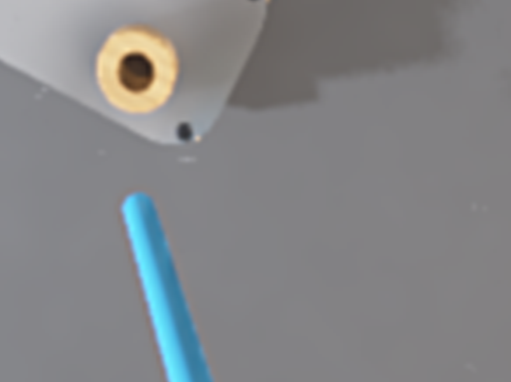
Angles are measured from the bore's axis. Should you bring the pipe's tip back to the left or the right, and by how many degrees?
The right, 11°
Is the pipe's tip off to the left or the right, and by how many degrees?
The left, 11°
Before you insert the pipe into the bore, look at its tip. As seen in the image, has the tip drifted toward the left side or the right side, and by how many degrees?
The left side, 11 degrees
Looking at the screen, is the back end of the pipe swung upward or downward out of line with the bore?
downward
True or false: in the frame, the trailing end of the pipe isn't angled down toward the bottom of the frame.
False
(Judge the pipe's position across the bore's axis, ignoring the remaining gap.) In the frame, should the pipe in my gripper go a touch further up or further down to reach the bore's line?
up
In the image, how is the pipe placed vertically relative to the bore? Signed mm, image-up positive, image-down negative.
-29.4 mm
